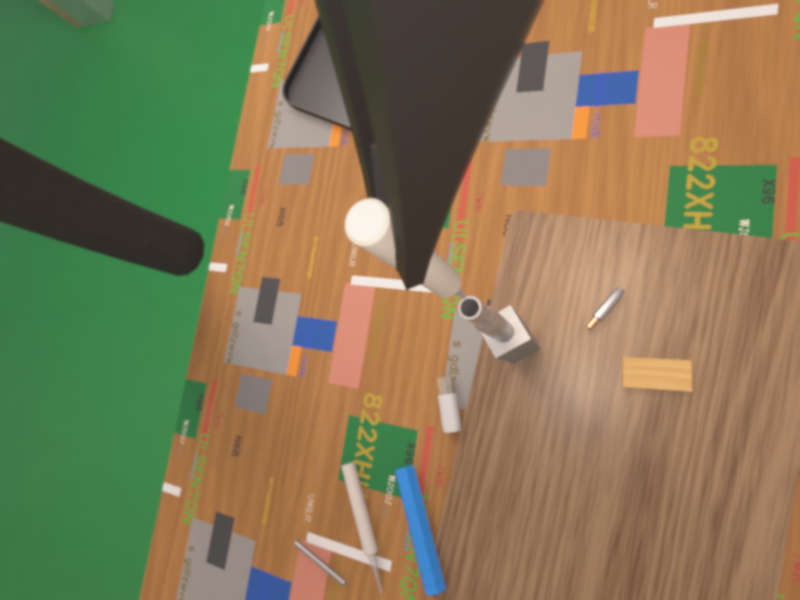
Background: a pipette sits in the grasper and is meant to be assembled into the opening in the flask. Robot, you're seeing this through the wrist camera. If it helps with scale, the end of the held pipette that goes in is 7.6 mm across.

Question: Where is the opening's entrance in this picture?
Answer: (469, 307)
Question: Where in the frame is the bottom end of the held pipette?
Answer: (464, 296)
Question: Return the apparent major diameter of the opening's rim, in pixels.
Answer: 19
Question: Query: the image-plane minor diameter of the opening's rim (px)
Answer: 18
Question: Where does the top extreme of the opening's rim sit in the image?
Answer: (469, 298)
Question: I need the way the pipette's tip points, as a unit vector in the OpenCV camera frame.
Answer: [0.36, 0.16, 0.92]
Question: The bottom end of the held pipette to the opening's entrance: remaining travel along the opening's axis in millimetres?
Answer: 0 mm
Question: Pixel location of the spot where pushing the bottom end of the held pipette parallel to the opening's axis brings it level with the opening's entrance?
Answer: (464, 296)
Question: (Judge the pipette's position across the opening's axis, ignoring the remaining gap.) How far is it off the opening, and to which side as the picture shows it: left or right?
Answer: 2 mm to the left
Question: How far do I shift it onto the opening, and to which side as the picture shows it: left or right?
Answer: 2 mm to the right
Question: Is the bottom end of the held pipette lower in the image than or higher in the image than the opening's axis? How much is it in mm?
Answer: 5 mm higher
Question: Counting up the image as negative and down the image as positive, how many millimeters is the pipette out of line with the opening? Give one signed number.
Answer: -5 mm
